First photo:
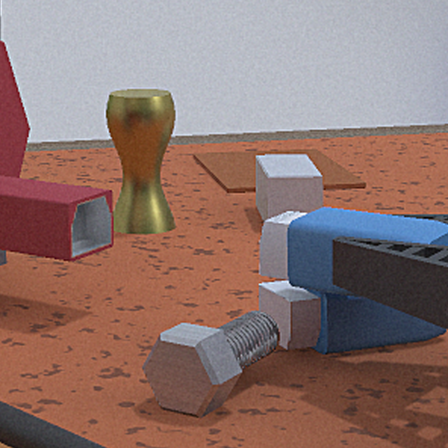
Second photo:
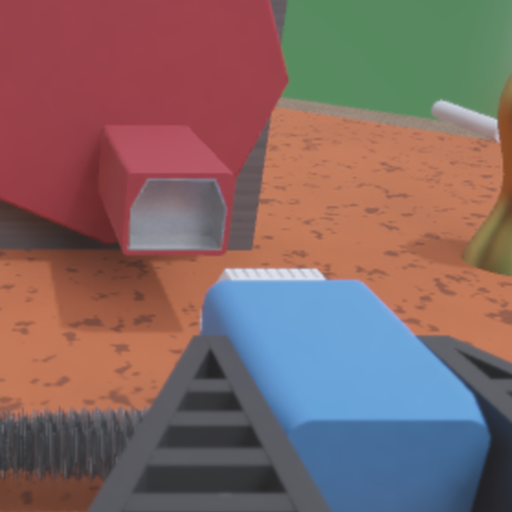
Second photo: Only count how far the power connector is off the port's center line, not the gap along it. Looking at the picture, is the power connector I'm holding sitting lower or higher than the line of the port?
higher
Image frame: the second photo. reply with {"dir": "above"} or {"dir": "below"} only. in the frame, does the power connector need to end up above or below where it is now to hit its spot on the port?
{"dir": "below"}
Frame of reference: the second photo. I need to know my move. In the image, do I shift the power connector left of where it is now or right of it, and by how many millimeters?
Left of it, 1.4 mm
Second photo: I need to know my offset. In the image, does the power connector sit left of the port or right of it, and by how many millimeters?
Right of it, 1.4 mm
